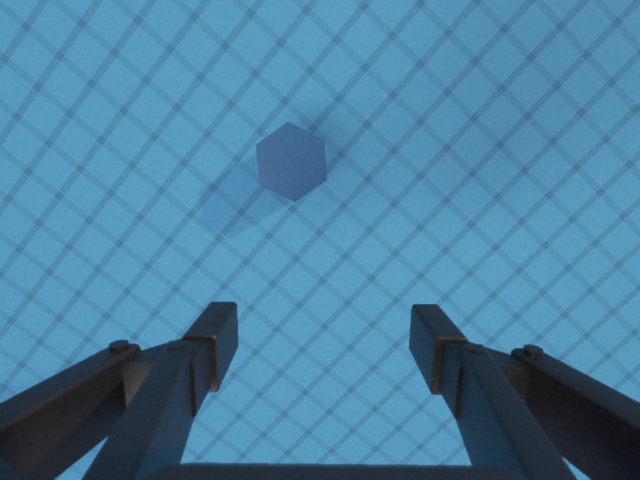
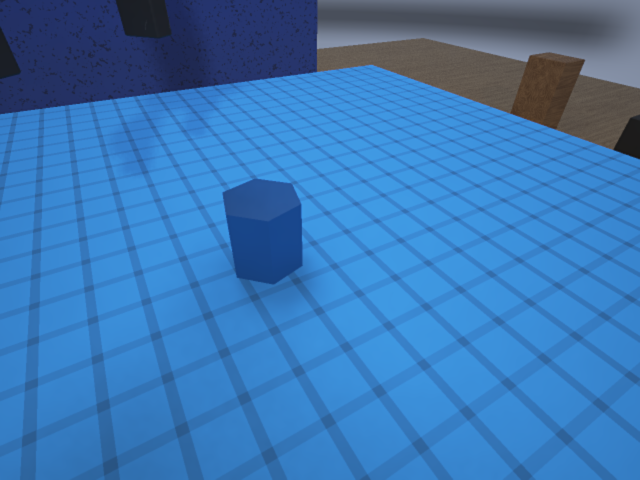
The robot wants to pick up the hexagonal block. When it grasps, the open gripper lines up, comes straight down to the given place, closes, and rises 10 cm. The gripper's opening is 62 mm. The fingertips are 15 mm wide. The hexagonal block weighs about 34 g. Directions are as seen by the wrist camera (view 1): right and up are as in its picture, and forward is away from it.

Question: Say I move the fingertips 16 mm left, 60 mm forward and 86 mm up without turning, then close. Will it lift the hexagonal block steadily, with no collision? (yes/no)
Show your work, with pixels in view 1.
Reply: Open fingertips: (234, 136) and (350, 138)
Their height above the table: 22 mm
Way in: clear.
The fingers overlap it by 16 mm from their tips.
Width at the pads: 33 mm
Once gripped, the pads press on it head-on.
Weight: about 34 g
Center of mass: (294, 163), 13 mm horizontally from the middle of where it's gripped
The pads can hold that.
Answer: yes
